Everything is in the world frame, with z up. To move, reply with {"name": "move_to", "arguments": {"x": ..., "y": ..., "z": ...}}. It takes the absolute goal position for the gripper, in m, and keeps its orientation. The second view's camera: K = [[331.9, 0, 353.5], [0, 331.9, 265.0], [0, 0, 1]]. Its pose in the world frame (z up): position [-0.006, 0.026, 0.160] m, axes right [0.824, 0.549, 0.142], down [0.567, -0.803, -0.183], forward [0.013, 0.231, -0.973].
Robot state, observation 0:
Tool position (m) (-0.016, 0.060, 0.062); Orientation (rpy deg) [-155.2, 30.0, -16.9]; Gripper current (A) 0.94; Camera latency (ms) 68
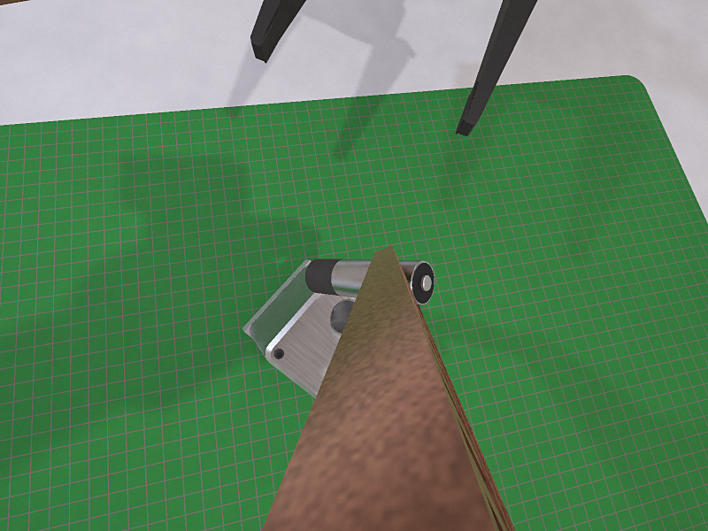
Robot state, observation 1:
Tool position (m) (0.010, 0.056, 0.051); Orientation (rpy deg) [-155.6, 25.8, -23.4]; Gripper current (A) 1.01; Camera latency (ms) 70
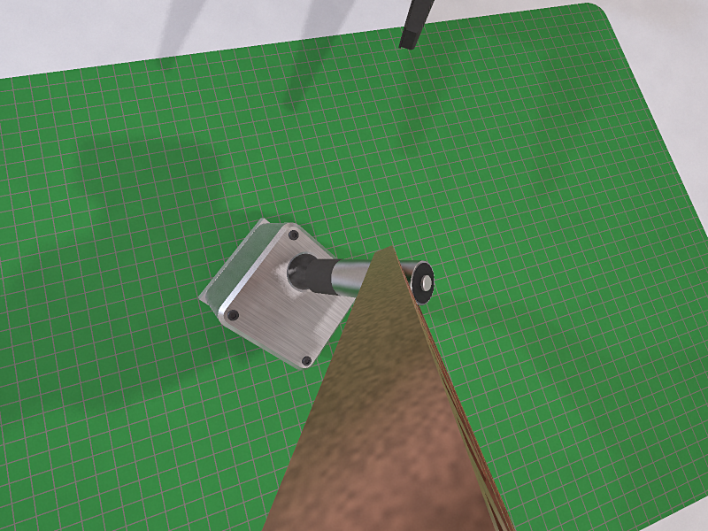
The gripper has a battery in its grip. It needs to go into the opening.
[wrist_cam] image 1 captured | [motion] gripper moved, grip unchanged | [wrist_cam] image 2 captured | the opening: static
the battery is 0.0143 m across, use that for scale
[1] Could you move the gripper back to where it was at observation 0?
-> {"name": "move_to", "arguments": {"x": -0.016, "y": 0.060, "z": 0.062}}
